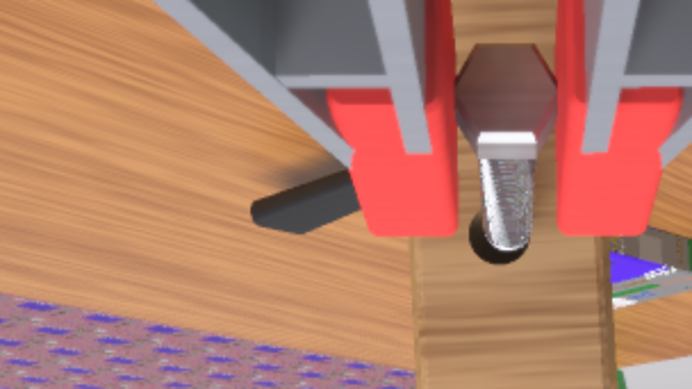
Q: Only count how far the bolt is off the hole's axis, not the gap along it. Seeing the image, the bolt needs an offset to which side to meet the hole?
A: The left

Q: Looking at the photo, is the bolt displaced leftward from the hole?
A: No

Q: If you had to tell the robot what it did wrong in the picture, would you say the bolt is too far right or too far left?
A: I'd say it's too far right.

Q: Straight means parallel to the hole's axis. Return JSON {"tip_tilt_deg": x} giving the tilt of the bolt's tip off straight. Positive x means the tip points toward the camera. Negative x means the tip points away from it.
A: {"tip_tilt_deg": 2}

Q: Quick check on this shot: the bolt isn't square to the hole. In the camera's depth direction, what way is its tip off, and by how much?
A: Toward the camera, 2°

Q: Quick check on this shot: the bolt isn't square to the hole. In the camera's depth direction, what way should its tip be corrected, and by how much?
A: Away from the camera, 2°

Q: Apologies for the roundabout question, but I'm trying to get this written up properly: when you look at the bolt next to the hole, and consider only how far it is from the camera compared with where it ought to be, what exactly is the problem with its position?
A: It's too far from the camera

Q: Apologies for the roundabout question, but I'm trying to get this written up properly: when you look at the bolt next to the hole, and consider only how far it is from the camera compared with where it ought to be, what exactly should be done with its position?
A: Move it closer to the camera

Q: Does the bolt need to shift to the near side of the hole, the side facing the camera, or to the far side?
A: near
